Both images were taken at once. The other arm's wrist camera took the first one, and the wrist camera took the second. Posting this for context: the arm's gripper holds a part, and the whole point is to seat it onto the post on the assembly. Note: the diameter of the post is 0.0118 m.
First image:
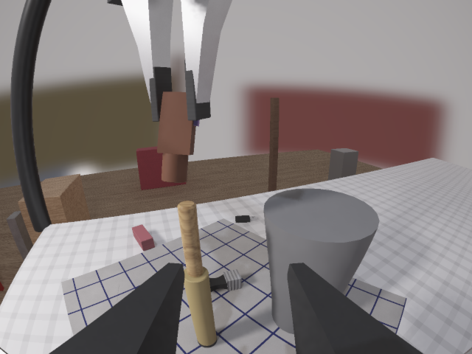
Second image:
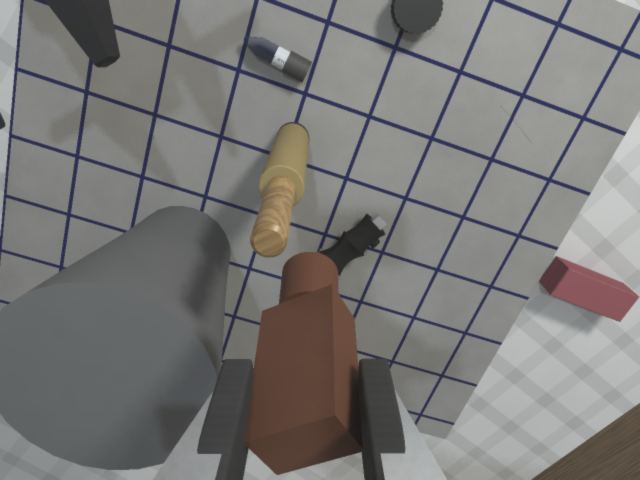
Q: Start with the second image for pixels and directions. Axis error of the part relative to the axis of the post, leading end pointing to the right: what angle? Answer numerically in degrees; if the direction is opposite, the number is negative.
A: -1

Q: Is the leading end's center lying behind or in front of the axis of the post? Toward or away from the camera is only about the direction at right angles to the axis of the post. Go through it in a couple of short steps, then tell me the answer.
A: The second image: leading end at [310, 273], post at [268, 242]
The first image: leading end at [174, 180], post at [186, 203]
Let g be the gap along the axis, d the offset away from the second image's camera, and s the offset to the right in the second image
s ≈ 13.8 mm
In the second image it looks 6.1 mm out along the axis: 0.42 g + 0.9 d - 0.1 s = 6.1
In the first image it looks 15.4 mm out along the axis: 0.91 g + 0.26 d + 0.31 s = 15.4
Solving: g = 11.4 mm, d = 3.0 mm
Answer: Behind

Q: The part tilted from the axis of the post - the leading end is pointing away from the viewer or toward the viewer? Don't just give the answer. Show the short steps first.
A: Leading end at [310, 273]
50 mm back along its center line: [304, 423]
If it were straight, that would be at [305, 388]
The difference has a component of 39.0 px away from the viewer
At about 3.78 px/mm, that's 39.0 / 3.78 = 10.3 mm
Its back end leans asin(10.3 / 50) = 12° that way, so its leading end points toward the viewer
Answer: Toward
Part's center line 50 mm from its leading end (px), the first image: [180, 102]
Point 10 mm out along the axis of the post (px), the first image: [185, 188]
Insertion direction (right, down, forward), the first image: [0.01, 0.95, 0.30]
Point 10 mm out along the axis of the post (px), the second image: [265, 256]
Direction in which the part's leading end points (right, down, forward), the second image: [0.01, -0.58, 0.81]
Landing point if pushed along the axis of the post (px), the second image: [310, 256]
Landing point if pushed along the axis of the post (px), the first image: [175, 196]
